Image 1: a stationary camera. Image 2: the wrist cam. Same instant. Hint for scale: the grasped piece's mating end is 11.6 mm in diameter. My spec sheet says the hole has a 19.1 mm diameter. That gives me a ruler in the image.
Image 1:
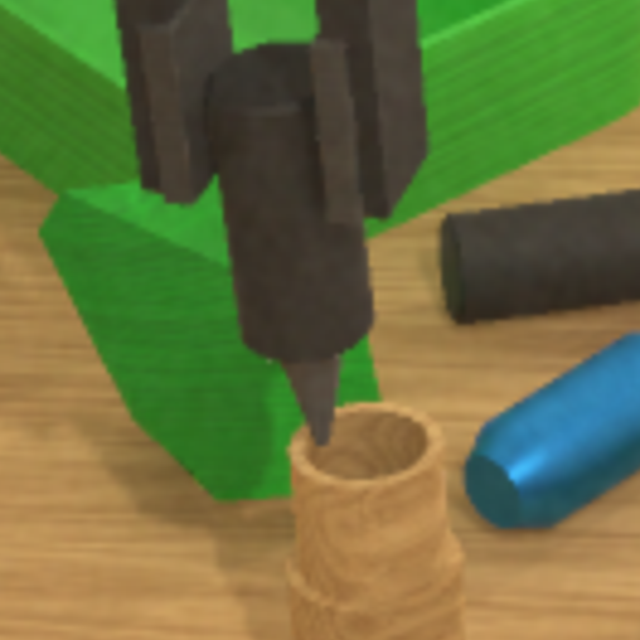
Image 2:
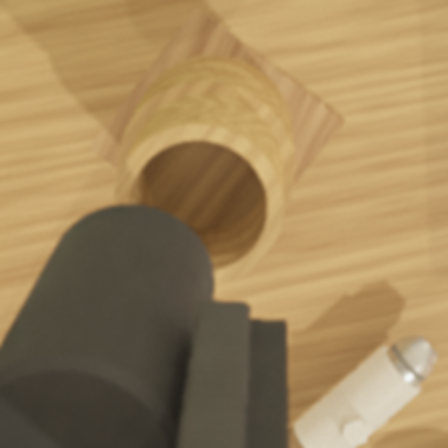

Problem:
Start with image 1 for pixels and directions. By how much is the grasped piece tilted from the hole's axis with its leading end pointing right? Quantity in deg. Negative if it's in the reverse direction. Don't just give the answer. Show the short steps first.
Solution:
Leading end at (322, 442)
50 mm back along its center line: (285, 158)
If it were straight, that would be at (299, 151)
The difference has a component of 14.3 px left
At about 7.02 px/mm, that's 14.3 / 7.02 = 2.0 mm
Its back end leans asin(2.0 / 50) = 2° that way, so its leading end points right
=> +2

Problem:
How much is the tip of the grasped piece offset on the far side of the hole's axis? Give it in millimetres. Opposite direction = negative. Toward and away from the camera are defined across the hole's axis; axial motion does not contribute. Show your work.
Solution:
Image 1: leading end at (322, 442), hole at (365, 444)
Image 2: leading end at (153, 223), hole at (198, 207)
Let g be the gap along the axis, d the offset away from image 1's camera, and s the offset to the right in image 1
s ≈ -6.5 mm
In image 1 it looks 0.9 mm out along the axis: 0.83 g + 0.55 d = 0.9
In image 2 it looks 3.4 mm out along the axis: 0.28 g - 0.81 d - 0.51 s = 3.4
Solving: g = 0.9 mm, d = 0.2 mm
=> +0.2

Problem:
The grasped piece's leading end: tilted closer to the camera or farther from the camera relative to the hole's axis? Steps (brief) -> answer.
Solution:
If it were straight, the grasped piece would be seen about 57° from end-on
It's seen about 55° from end-on
Its back end leans 57 - 55 = 2° closer to the camera, so its leading end points farther from the camera
=> Farther

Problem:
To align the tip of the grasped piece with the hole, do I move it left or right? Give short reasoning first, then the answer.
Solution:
Leading end at (322, 442), hole at (365, 444)
Gap along the axis ≈ 0.9 mm
Pushed straight in, it lands at (322, 447)
Its miss has a component of 43.1 px left
Scale that way ≈ 6.6 px/mm
Offset = 43.1 / 6.6 = 6.5 mm
=> Right

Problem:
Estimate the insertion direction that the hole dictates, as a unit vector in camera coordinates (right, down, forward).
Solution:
[0.14, 0.77, 0.63]

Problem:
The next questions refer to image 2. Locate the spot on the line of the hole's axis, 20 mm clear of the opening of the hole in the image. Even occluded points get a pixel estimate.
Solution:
(189, 252)

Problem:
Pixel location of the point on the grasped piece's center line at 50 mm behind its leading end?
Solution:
(92, 390)

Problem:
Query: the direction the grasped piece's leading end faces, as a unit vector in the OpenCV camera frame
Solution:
[-0.04, -0.32, 0.95]

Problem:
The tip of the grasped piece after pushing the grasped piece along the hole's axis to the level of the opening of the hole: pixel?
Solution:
(153, 221)

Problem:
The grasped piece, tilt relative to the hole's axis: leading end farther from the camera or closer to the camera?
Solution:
Closer

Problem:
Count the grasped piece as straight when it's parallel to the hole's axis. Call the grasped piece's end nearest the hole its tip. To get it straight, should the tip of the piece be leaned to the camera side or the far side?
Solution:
Lean it 3° to the far side.
